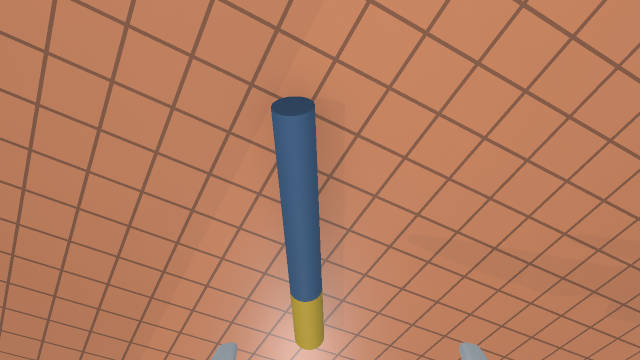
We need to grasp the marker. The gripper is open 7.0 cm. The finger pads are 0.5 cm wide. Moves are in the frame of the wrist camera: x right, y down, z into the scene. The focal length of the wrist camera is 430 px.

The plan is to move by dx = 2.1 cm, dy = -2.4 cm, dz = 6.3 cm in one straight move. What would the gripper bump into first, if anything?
The marker

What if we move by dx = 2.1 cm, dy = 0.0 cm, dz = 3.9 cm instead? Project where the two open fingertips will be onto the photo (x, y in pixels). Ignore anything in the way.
(307, 309) and (480, 309)

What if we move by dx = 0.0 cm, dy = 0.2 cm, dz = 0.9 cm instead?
(242, 343) and (451, 343)

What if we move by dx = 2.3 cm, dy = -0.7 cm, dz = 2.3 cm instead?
(311, 303) and (501, 303)

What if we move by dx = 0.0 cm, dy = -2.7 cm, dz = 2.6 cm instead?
(250, 246) and (437, 247)

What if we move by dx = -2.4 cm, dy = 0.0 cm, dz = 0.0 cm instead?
(162, 346) and (384, 346)

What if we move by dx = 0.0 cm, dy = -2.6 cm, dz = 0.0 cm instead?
(237, 264) and (459, 265)
